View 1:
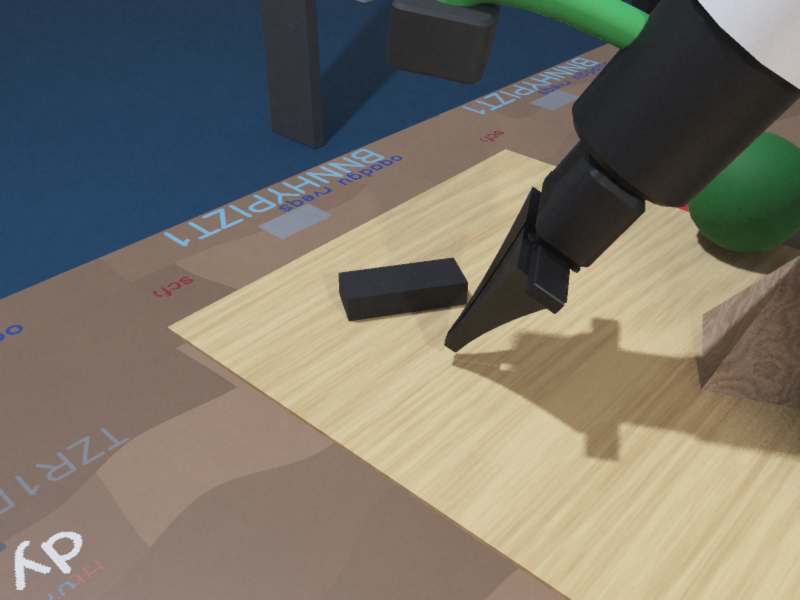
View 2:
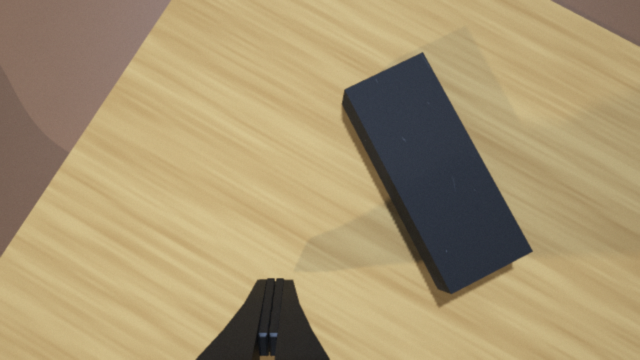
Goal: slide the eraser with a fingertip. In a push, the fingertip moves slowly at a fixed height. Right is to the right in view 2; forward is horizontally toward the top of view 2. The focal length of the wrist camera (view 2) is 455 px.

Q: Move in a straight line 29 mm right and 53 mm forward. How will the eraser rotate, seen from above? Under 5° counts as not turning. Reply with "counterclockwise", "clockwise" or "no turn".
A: clockwise

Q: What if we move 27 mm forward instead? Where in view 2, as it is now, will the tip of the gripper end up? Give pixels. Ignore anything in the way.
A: (277, 186)

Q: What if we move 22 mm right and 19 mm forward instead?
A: (359, 213)
